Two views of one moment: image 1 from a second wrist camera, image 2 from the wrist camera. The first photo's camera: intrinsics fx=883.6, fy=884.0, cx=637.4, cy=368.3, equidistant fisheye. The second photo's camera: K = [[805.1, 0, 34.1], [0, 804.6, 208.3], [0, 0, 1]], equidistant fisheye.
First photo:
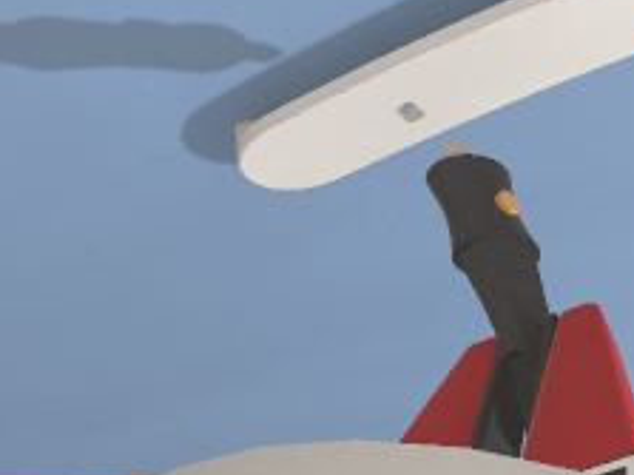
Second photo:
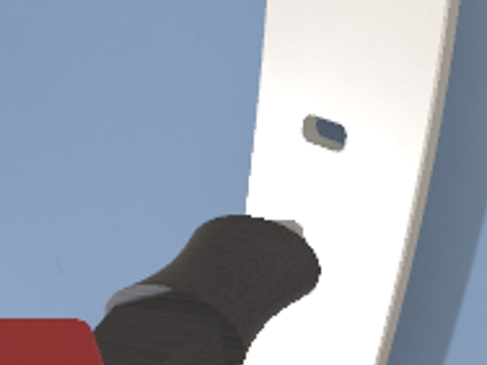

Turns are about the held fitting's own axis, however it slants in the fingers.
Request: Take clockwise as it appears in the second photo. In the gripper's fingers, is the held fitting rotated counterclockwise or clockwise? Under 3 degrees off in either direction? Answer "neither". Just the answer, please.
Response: Counterclockwise
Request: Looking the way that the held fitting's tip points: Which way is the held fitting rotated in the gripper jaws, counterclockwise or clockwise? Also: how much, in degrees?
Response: Counterclockwise, 18 degrees
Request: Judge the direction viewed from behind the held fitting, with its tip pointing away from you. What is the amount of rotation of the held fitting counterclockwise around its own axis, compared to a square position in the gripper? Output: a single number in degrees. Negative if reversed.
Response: 18
